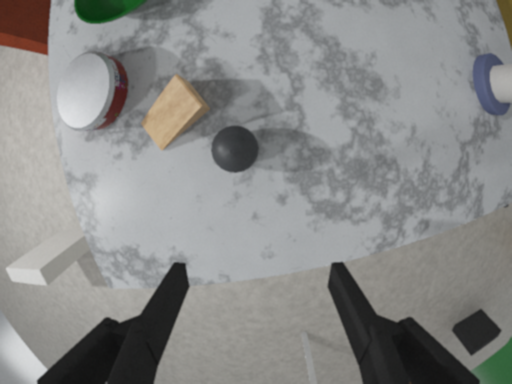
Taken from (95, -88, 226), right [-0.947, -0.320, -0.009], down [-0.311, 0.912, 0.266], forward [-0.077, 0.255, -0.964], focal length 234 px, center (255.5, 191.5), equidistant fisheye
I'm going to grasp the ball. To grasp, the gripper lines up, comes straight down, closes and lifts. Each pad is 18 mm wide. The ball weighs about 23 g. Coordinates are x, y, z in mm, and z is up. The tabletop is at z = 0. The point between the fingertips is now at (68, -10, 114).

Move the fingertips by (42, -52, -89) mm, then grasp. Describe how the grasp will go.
It's held firmly, and lifts cleanly.

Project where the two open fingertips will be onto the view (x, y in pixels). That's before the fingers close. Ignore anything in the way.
(185, 153) and (281, 151)

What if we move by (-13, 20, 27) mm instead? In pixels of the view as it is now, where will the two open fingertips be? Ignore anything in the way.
(192, 334) and (342, 332)

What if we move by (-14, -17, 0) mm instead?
(215, 261) and (360, 257)
